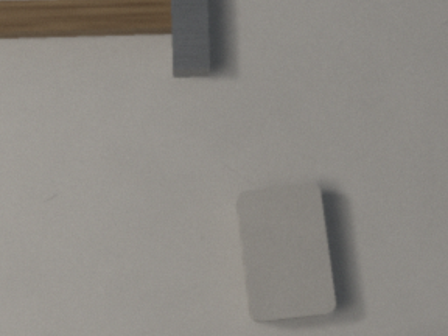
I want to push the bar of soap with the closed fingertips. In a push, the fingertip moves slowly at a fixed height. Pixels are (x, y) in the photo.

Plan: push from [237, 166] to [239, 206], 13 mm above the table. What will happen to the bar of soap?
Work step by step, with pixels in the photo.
In the photo, it goes mostly down.
The center of mass is at [284, 253].
The push's line passes left of the center of mass.
Pushing down, left of the center of mass, turns it counterclockwise.
Answer: It slides, and turns counterclockwise by about 10° (seen from above).
